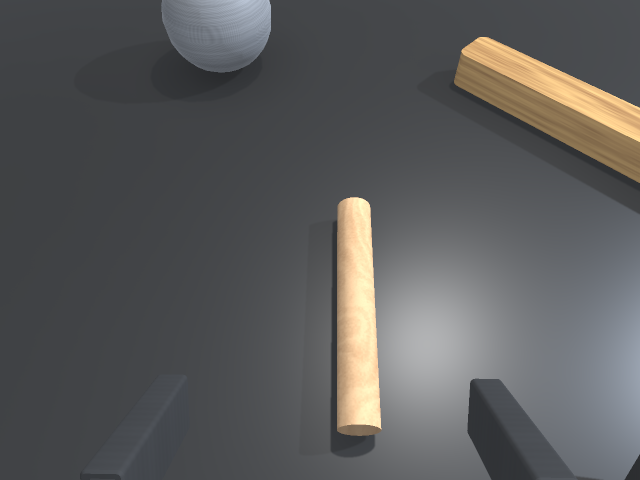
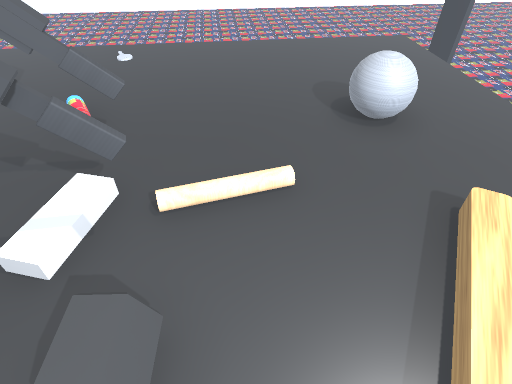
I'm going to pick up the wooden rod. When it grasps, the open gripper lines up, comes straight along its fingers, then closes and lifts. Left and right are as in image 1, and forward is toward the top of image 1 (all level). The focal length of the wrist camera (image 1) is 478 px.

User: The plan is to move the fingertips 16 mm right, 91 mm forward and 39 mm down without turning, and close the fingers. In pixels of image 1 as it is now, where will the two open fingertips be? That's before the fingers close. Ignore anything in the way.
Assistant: (275, 224) and (445, 225)

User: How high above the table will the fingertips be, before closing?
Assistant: 42 mm

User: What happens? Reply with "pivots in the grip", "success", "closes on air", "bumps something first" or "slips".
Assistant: closes on air

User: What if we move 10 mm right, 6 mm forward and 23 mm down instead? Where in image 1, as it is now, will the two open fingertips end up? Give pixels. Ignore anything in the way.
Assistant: (240, 405) and (478, 409)
